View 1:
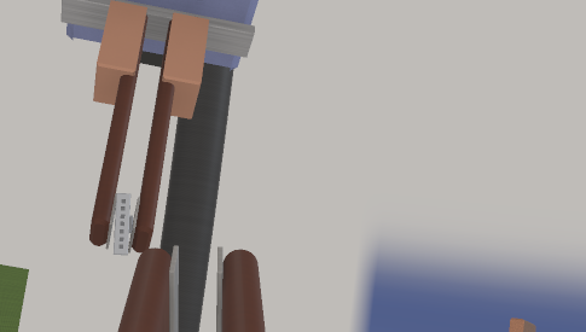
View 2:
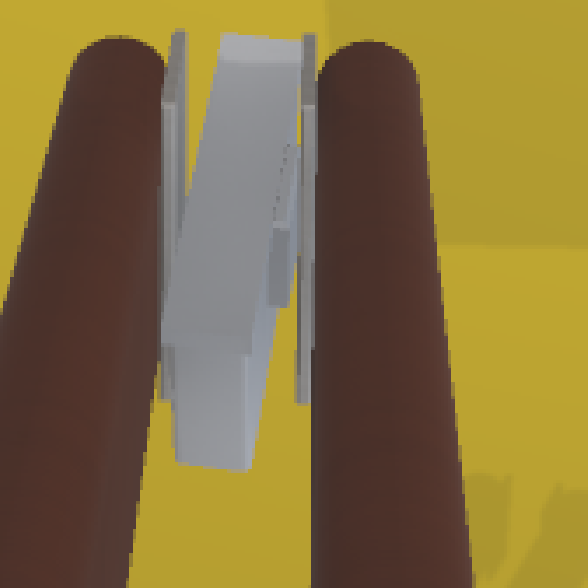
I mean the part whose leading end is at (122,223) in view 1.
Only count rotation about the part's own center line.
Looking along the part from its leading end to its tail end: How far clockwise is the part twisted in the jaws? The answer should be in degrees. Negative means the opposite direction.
-7.0
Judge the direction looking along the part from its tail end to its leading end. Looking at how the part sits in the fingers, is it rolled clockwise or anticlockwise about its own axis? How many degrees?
7.0 degrees clockwise
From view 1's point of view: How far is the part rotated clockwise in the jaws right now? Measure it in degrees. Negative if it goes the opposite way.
-7.0
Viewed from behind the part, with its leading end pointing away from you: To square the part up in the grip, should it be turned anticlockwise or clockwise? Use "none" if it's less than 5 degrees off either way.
Anticlockwise
